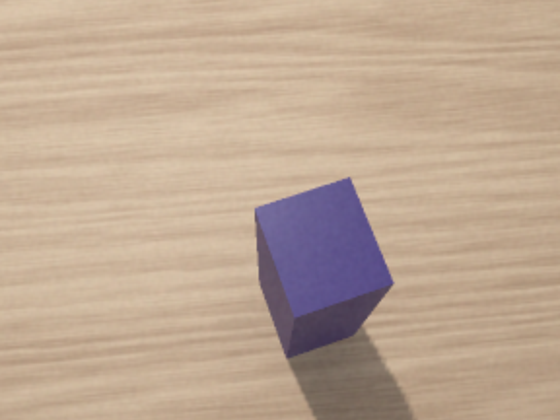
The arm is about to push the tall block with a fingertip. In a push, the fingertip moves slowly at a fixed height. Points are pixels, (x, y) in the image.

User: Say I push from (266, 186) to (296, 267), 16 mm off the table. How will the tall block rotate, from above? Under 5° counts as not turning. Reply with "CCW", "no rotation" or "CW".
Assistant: no rotation
